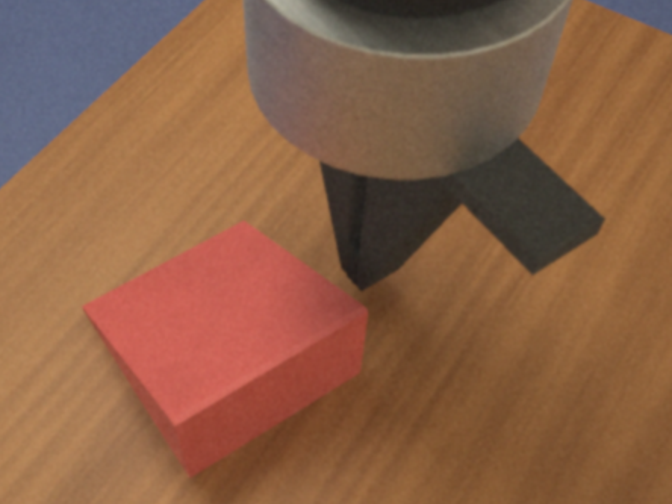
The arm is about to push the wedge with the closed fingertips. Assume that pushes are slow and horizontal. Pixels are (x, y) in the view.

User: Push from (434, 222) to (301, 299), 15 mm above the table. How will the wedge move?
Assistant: It slides along with almost no turn.

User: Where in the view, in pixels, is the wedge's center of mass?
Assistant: (232, 343)

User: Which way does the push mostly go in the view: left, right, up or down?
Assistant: left
